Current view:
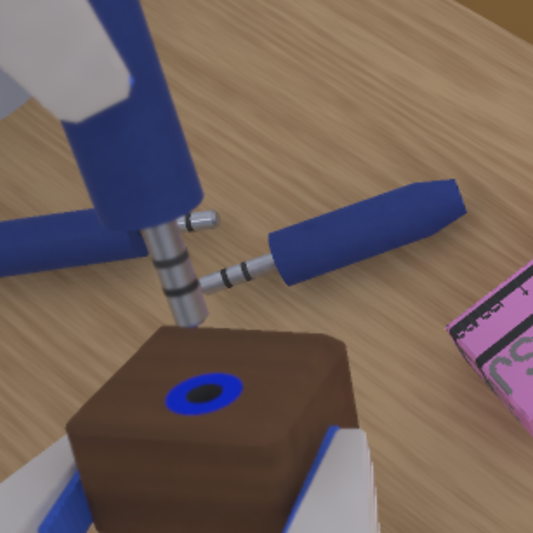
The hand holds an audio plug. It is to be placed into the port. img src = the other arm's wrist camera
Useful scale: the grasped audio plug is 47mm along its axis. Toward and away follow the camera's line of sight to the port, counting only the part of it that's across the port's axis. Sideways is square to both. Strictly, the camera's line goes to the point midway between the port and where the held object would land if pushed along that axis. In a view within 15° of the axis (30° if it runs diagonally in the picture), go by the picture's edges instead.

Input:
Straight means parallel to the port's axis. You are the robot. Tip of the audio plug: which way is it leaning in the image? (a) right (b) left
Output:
a
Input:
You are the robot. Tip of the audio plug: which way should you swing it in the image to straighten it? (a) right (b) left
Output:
b
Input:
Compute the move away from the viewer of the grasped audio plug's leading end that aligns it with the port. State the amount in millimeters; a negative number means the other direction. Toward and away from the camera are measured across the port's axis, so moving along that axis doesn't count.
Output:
1.2
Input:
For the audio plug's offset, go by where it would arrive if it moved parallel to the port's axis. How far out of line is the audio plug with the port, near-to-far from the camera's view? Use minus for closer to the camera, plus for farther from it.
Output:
-1.2 mm
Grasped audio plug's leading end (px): (193, 321)
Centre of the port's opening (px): (204, 393)
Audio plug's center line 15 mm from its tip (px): (149, 198)
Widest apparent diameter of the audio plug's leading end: 25 px
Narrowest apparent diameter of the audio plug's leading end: 11 px
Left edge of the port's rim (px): (185, 398)
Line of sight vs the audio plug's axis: 62°
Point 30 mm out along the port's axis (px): (147, 146)
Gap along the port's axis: 10.0 mm
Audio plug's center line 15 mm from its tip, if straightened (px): (164, 195)
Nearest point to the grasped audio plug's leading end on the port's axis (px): (186, 317)
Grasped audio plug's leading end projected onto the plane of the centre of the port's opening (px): (210, 398)
